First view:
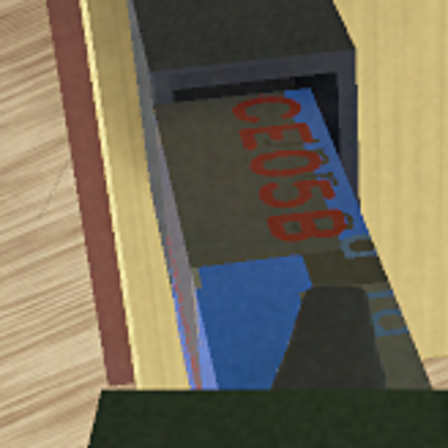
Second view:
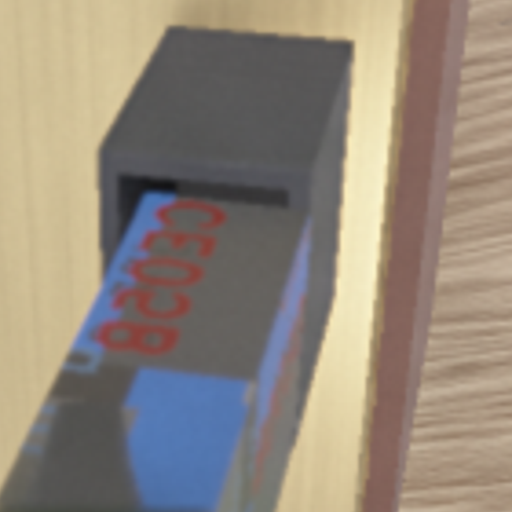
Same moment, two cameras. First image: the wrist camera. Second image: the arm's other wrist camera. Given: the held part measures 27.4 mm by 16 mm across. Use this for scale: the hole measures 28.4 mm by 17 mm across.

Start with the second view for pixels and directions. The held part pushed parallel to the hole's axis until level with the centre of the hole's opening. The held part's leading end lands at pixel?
(228, 313)
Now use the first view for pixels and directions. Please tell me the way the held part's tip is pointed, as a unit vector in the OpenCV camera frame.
[-0.22, -0.62, 0.75]
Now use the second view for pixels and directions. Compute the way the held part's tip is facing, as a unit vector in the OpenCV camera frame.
[0.22, -0.62, 0.75]
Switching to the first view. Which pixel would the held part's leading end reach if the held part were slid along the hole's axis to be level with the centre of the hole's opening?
(237, 202)
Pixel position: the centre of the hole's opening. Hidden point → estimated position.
(264, 201)
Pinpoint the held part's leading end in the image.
(240, 212)
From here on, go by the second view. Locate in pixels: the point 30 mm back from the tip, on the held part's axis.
(159, 500)
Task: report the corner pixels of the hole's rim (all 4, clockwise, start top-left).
(117, 173), (289, 189), (276, 431), (122, 412)
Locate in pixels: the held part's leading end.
(224, 324)
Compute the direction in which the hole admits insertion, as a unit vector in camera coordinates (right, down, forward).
[0.22, -0.62, 0.75]
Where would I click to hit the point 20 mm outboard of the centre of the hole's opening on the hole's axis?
(157, 416)
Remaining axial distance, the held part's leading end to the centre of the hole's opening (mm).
2.2 mm
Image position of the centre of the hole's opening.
(200, 308)
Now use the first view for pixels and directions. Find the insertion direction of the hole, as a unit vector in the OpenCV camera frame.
[-0.22, -0.62, 0.75]
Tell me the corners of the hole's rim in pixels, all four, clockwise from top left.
(172, 90), (337, 71), (345, 298), (197, 319)
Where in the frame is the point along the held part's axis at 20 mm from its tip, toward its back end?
(271, 318)
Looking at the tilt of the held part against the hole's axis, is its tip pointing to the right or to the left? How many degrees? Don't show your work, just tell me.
0 degrees
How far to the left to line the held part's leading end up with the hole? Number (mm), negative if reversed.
-2.8
